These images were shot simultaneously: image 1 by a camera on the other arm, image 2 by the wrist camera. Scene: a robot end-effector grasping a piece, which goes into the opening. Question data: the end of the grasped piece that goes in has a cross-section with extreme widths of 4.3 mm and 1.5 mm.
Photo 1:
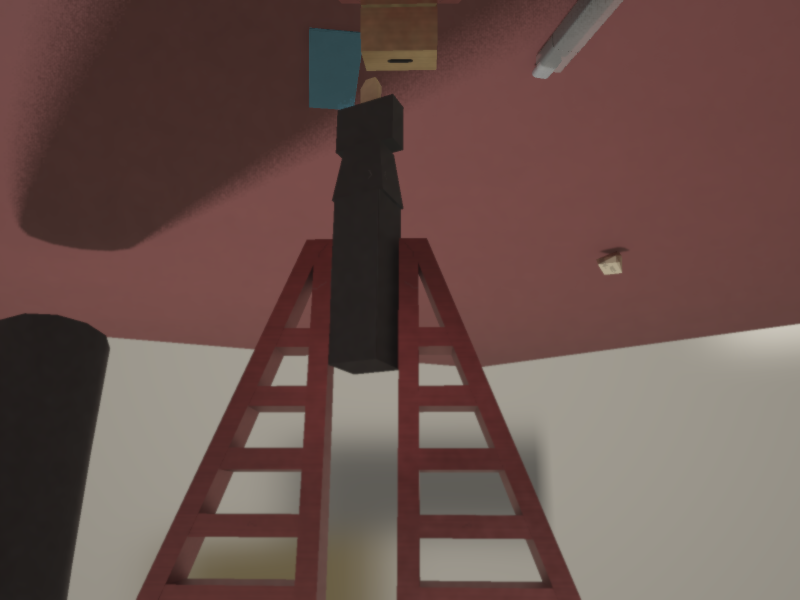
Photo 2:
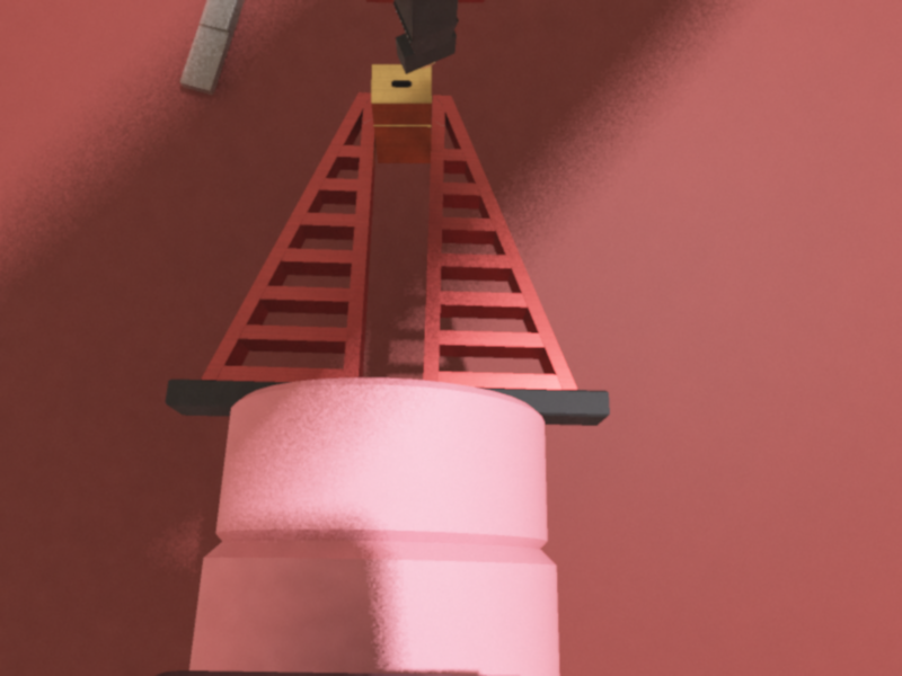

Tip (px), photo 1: [371, 79]
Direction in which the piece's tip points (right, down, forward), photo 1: [0.00, -0.95, 0.32]
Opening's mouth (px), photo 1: [400, 60]
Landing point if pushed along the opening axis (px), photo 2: [426, 74]
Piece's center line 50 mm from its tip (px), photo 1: [365, 321]
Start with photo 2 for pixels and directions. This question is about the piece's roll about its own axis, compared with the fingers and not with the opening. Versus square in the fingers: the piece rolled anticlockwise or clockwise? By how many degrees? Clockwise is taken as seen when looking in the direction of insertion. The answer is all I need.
Anticlockwise, 23°
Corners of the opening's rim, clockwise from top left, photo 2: [391, 80], [411, 80], [411, 86], [391, 86]
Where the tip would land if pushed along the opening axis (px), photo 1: [371, 66]
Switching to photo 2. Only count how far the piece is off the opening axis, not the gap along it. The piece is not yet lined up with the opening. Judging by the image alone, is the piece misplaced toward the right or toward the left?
Toward the right
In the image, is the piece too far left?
No
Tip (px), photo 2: [426, 66]
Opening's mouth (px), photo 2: [401, 83]
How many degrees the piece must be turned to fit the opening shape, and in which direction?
23° clockwise
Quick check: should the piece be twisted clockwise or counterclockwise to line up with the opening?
clockwise
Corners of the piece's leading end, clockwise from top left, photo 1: [365, 80], [375, 76], [377, 79], [367, 82]
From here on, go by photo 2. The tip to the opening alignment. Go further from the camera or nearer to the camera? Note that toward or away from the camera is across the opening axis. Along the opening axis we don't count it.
Nearer
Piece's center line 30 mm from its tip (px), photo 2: [425, 5]
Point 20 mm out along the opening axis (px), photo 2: [398, 16]
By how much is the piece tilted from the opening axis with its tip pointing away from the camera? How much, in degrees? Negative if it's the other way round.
22
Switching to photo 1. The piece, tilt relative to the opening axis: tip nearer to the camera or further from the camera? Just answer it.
Further
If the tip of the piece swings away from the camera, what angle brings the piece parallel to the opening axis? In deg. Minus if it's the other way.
-22
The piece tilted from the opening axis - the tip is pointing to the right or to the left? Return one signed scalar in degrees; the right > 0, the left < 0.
1
